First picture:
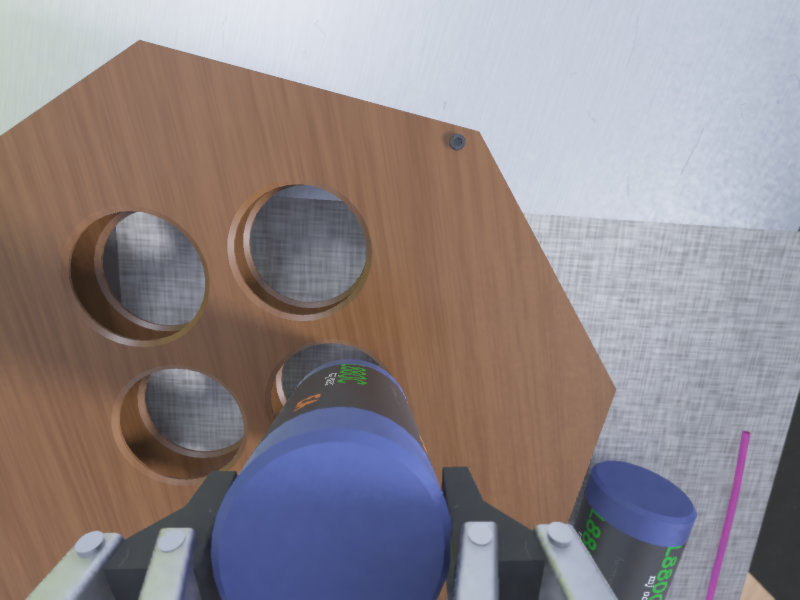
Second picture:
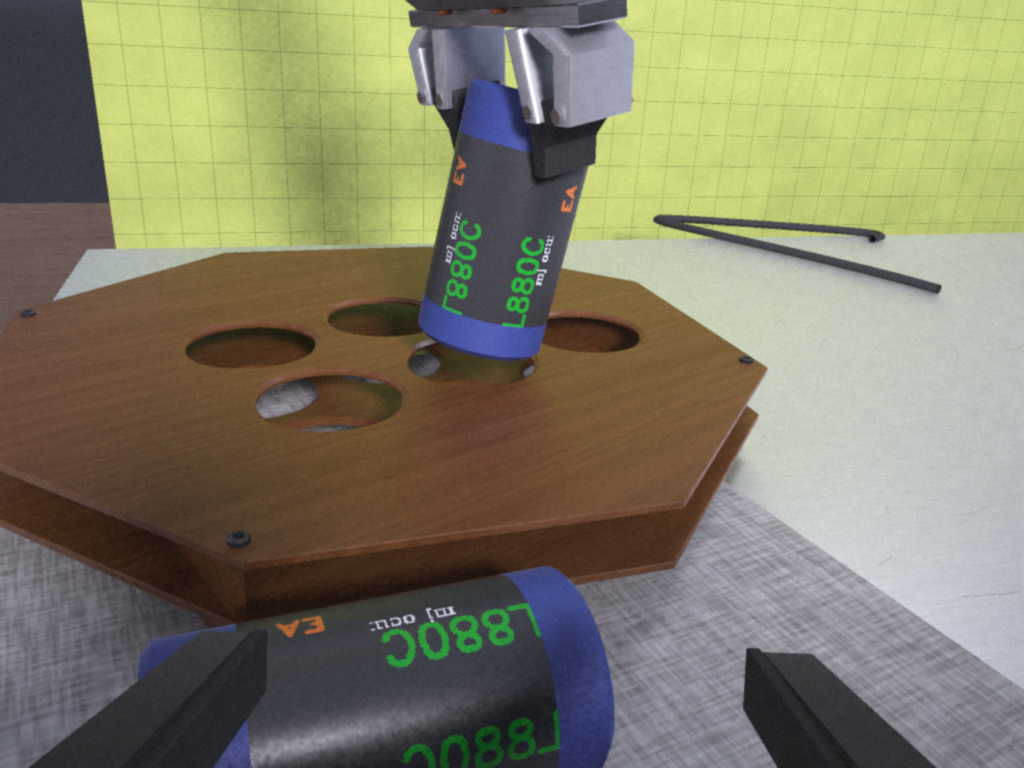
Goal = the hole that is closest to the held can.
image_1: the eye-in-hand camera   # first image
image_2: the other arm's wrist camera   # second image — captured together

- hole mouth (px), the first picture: x=331, y=402
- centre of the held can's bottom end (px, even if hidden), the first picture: x=348, y=418
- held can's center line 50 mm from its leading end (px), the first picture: x=342, y=470
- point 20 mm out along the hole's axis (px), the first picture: x=326, y=426
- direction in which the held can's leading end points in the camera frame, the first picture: [-0.09, -0.03, 1.00]
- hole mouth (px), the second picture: x=471, y=359
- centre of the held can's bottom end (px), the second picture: x=478, y=339
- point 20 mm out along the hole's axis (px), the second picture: x=473, y=310
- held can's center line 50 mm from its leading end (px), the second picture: x=509, y=208
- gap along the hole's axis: 11 mm
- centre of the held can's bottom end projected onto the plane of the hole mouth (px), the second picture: x=477, y=366
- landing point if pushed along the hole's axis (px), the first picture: x=350, y=405

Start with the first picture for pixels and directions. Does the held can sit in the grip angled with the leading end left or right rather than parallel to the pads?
left

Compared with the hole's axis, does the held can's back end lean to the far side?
no

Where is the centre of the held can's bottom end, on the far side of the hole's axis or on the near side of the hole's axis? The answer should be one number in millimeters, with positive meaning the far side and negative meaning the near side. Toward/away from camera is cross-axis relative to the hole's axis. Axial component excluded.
0

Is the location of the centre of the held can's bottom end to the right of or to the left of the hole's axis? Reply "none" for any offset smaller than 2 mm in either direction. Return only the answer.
right

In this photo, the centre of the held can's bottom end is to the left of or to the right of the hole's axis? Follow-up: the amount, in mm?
right, 8 mm
